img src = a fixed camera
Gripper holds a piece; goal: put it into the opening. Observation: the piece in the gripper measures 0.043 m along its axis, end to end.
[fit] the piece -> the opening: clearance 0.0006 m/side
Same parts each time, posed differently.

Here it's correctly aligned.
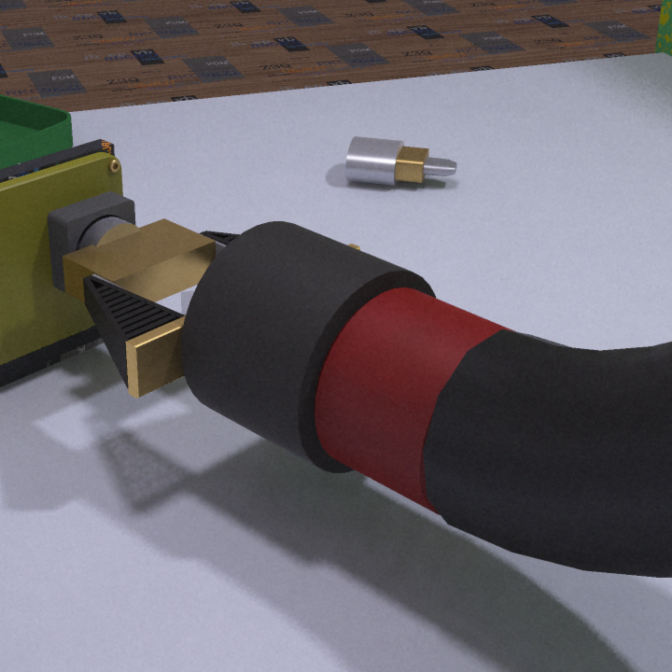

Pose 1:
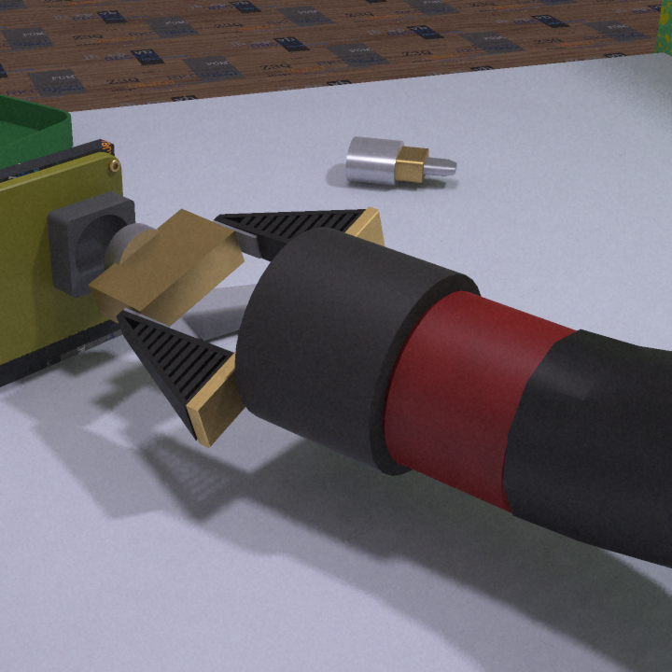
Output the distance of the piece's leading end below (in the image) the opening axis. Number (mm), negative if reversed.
-2.4
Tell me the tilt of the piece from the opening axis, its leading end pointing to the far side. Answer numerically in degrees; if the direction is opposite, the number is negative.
0

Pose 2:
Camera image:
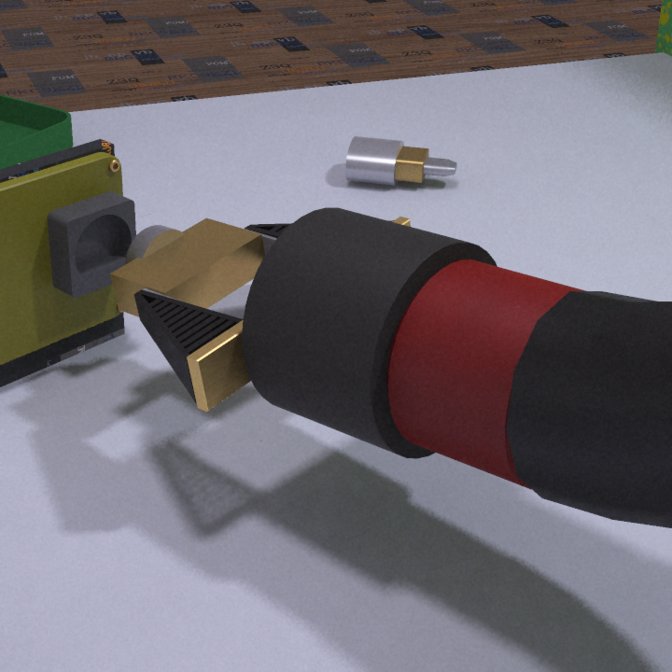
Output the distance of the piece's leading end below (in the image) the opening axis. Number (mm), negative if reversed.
-5.1
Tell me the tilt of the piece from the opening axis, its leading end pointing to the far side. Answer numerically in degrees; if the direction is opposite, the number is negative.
2

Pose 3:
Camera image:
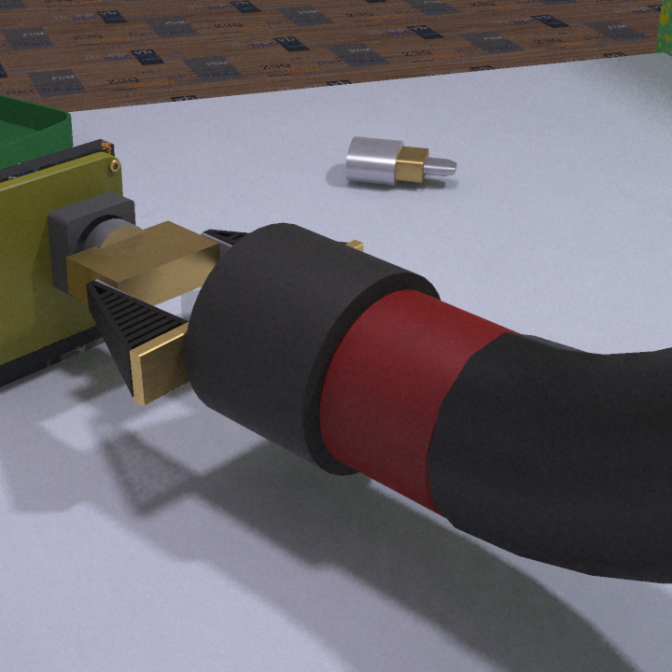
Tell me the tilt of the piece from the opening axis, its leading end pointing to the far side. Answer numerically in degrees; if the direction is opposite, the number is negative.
0

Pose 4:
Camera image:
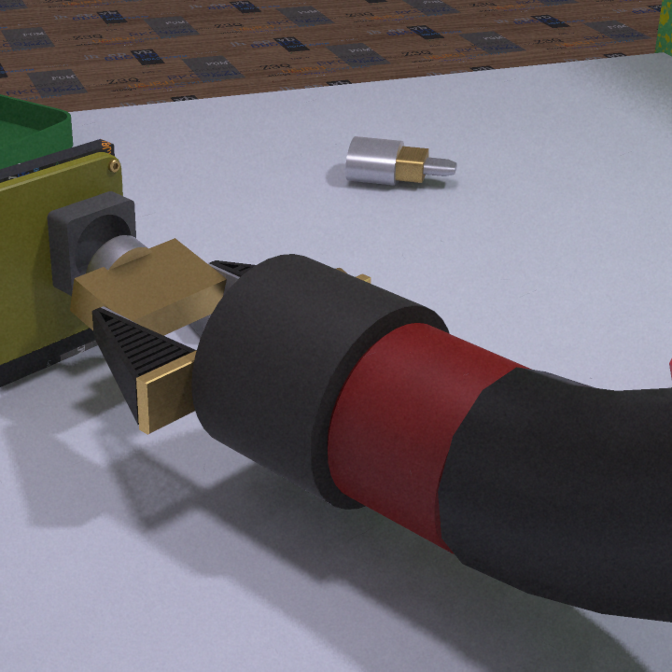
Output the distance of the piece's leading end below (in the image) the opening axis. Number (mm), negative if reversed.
4.4
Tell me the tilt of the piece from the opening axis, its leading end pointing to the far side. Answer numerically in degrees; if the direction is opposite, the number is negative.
-11

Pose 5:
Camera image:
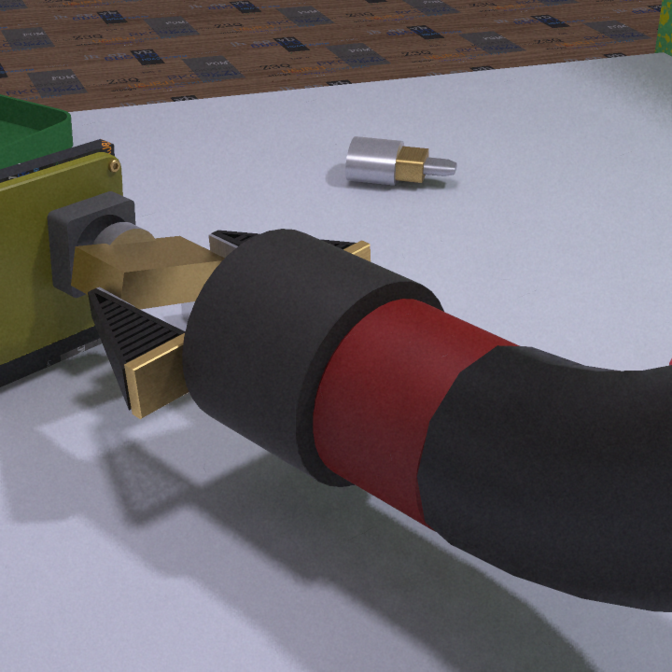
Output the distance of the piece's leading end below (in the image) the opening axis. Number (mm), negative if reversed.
-0.2
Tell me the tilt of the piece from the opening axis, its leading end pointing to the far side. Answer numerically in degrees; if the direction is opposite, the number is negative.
2

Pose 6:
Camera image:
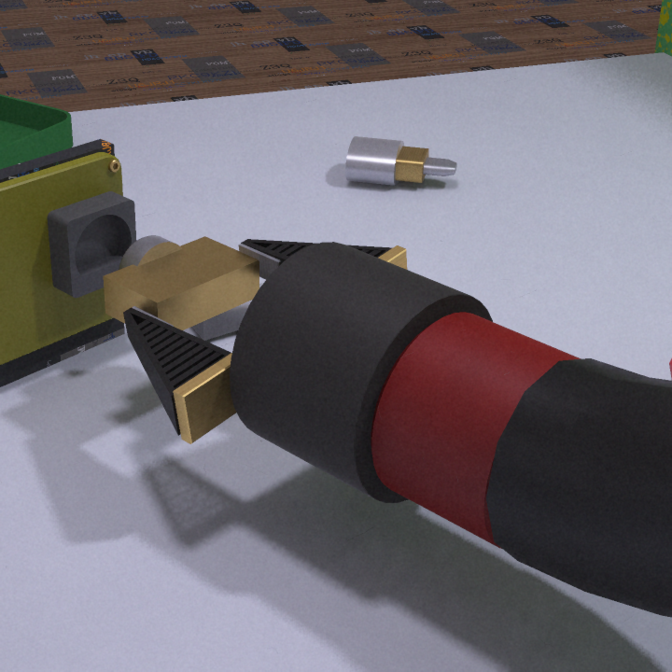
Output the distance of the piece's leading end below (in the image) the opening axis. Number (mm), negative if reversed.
0.0
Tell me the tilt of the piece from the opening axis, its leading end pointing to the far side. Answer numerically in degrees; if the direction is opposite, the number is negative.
0

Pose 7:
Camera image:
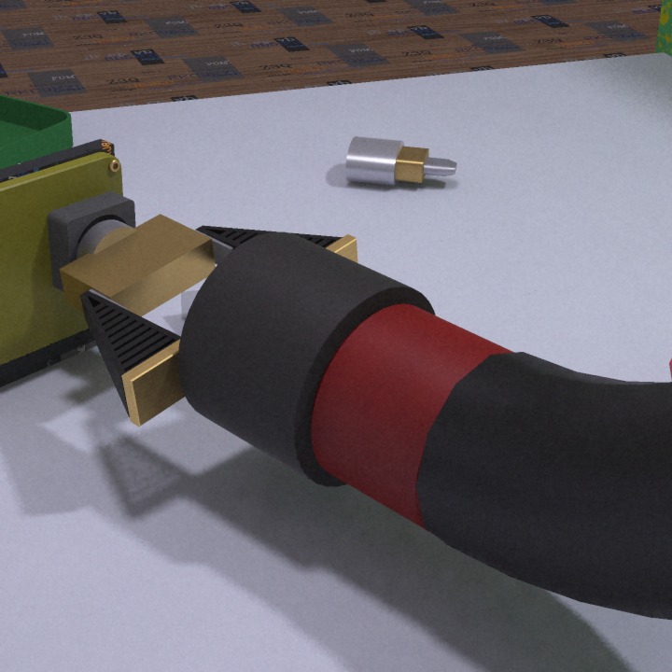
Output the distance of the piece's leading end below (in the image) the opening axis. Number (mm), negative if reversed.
1.3
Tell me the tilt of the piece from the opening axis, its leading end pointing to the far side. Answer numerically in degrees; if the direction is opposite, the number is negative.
-1
